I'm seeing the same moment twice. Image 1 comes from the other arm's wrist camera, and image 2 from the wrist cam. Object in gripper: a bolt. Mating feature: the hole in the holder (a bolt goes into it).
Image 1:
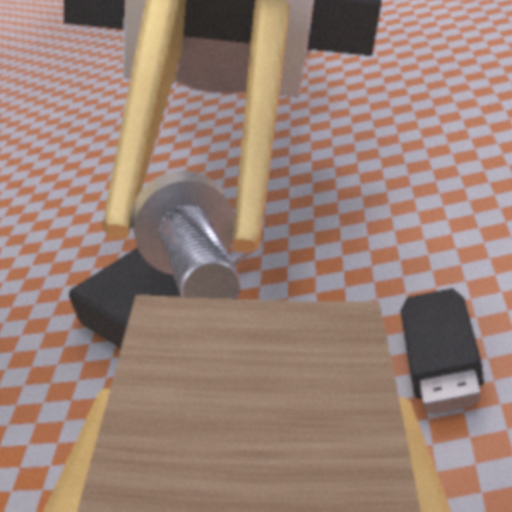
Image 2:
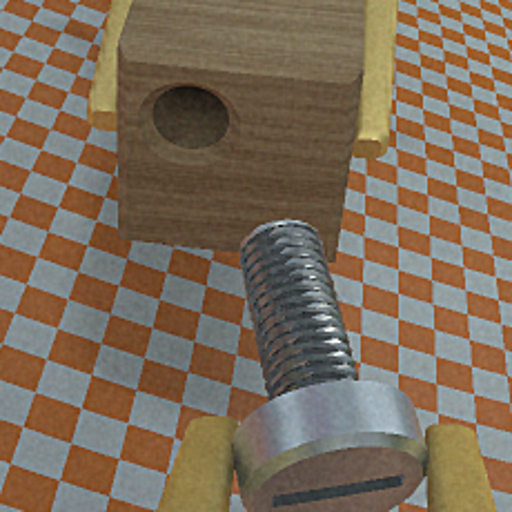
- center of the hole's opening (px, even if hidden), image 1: [299, 360]
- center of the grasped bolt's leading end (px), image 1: [211, 289]
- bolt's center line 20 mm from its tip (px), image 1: [193, 248]
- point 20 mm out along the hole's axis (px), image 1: [296, 297]
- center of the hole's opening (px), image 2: [188, 125]
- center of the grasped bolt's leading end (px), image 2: [279, 246]
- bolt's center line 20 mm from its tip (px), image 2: [306, 360]
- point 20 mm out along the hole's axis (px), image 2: [170, 208]
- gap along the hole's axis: 24 mm
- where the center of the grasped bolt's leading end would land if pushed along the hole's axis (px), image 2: [289, 142]
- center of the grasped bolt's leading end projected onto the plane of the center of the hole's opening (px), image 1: [201, 363]
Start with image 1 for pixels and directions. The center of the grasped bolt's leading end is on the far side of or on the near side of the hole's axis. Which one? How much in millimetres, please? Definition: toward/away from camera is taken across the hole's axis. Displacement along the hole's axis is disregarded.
1 mm to the far side
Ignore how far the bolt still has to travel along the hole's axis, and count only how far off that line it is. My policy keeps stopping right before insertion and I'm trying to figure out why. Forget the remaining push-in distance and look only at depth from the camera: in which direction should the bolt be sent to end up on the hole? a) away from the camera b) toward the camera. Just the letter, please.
b
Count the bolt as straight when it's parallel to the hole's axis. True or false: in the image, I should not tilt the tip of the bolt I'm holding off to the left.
False
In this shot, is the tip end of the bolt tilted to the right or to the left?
It's tilted to the right.
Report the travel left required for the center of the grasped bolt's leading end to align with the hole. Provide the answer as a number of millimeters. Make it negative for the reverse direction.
-16
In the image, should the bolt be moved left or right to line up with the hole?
Right
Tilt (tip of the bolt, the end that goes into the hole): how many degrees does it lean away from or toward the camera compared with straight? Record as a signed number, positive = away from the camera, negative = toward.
-6°
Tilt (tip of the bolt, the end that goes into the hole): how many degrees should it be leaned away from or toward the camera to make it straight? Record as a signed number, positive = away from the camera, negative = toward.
6°
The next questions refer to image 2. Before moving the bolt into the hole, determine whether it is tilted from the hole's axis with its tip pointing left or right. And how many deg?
15° left
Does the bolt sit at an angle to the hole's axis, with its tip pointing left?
yes
